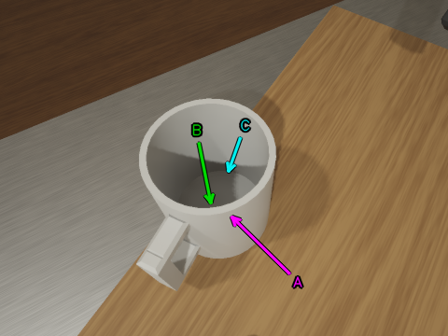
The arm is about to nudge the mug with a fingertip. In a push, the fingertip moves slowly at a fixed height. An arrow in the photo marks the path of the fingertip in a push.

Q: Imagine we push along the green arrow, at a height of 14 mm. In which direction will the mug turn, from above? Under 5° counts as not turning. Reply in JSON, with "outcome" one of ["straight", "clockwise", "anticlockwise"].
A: {"outcome": "straight"}
